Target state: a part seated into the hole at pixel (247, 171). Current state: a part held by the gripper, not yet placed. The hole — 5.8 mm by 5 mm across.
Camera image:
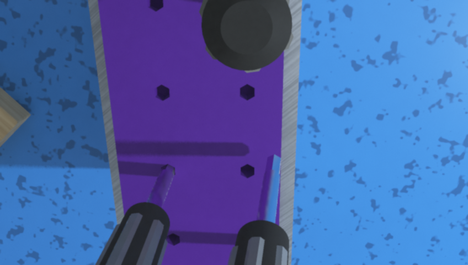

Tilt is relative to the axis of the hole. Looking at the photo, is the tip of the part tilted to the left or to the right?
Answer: To the right.

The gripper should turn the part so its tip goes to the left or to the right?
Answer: So the tip goes to the left.

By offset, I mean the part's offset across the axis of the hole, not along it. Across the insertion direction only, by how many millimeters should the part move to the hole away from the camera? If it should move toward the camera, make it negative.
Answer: +7 mm

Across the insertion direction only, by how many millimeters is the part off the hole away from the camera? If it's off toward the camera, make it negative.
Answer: -7 mm

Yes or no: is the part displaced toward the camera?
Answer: Yes

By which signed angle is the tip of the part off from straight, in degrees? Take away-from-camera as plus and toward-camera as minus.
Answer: -6.1°

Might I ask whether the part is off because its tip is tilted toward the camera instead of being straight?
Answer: Yes

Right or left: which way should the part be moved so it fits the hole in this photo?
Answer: left

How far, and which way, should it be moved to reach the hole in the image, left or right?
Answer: 10 mm left
